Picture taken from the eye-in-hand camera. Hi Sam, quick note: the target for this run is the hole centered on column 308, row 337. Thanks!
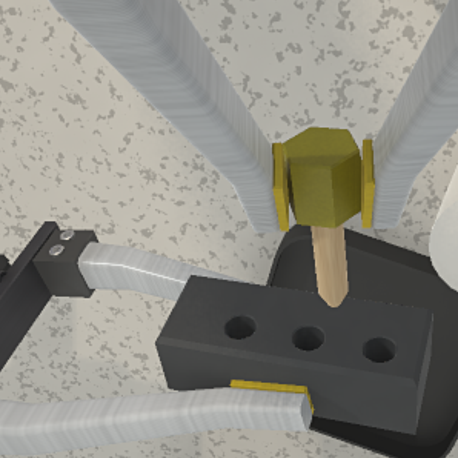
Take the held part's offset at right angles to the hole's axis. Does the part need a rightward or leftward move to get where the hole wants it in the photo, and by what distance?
Leftward, 7.3 mm
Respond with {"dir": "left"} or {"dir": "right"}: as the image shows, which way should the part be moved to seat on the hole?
{"dir": "left"}
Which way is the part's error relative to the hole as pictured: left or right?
Right
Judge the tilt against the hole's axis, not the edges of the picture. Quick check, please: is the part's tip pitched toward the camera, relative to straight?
Yes
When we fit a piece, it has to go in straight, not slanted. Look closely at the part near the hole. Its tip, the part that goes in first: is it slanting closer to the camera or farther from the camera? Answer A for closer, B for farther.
A
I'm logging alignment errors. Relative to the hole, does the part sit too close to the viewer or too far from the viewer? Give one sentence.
It sits too close to the viewer.
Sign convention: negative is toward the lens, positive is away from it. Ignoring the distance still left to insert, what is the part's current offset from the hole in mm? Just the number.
-5.9
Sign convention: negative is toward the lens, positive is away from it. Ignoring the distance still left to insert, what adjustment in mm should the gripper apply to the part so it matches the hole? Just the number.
5.9
